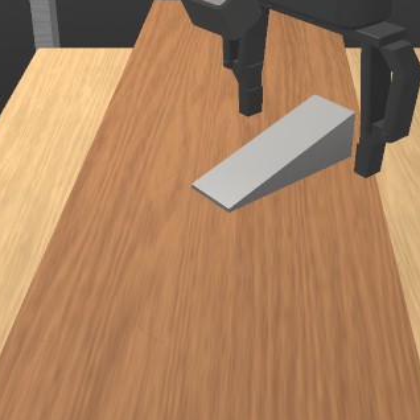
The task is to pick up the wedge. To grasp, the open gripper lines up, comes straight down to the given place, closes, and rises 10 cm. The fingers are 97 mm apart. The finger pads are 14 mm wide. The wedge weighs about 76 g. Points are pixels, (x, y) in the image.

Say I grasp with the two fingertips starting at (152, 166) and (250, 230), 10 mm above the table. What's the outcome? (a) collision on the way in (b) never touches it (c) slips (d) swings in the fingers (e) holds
b
